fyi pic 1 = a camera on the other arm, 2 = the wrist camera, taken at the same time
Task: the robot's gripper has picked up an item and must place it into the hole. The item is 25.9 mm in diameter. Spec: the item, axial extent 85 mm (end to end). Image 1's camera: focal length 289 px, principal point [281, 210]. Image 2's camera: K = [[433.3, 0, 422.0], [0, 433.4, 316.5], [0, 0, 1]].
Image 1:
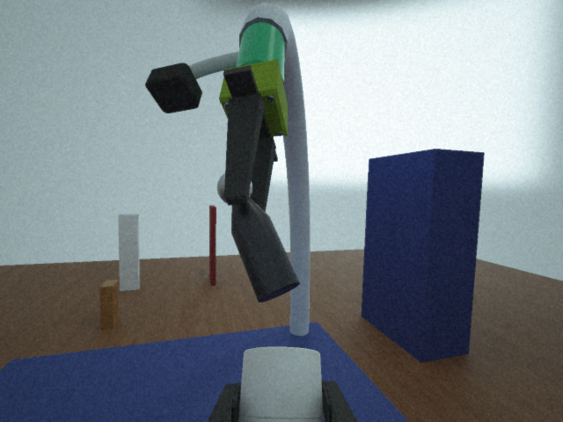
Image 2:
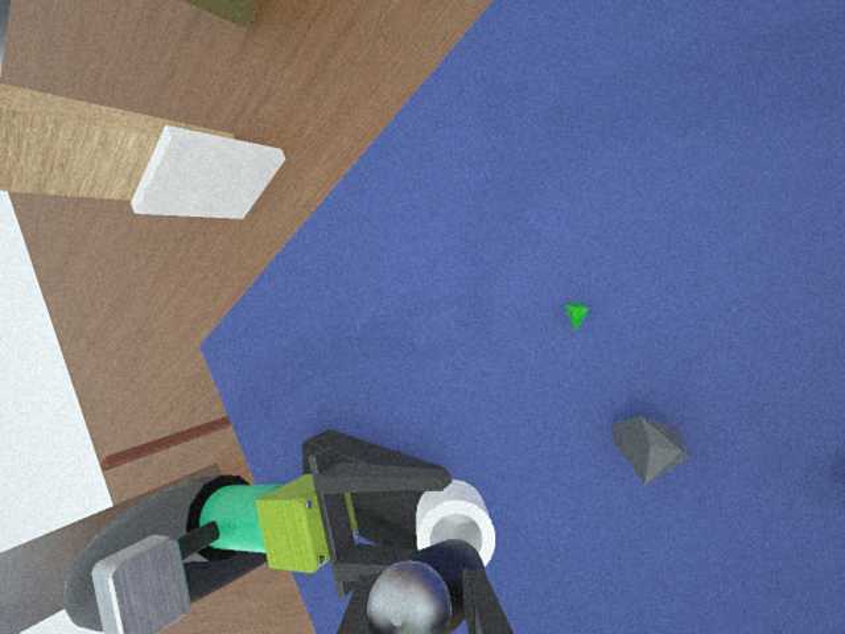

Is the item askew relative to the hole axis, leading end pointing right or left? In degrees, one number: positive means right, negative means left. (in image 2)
+11
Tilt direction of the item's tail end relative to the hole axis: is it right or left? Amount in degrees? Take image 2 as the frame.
left, 11°
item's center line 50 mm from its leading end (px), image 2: [428, 593]
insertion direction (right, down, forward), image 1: [-0.02, 0.83, -0.56]
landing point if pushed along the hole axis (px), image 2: [449, 537]
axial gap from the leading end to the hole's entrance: 30.3 mm
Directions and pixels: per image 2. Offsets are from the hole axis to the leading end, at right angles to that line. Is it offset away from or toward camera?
Toward
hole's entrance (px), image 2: [456, 540]
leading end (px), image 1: [279, 293]
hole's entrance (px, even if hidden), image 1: [282, 353]
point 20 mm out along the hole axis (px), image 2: [460, 562]
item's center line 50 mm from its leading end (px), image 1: [247, 218]
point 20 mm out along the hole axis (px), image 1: [282, 313]
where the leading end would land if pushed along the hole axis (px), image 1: [278, 352]
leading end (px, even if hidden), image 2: [455, 572]
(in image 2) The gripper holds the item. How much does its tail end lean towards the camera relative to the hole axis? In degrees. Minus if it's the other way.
+25
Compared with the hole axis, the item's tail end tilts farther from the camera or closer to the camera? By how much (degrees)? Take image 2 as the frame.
closer, 25°
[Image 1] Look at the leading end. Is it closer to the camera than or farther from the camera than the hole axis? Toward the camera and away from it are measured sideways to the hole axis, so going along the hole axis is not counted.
closer
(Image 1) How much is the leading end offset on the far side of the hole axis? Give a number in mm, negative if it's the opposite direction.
-2.9
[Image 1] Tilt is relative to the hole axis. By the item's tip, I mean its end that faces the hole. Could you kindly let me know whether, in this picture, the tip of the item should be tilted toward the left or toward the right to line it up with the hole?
The tip should be tilted toward the left.
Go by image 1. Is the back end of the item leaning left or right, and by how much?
Left, 25°
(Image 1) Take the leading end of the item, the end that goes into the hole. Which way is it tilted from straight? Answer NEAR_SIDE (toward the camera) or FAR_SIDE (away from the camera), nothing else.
FAR_SIDE
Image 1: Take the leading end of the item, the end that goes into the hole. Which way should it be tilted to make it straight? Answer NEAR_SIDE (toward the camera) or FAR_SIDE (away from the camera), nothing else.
NEAR_SIDE
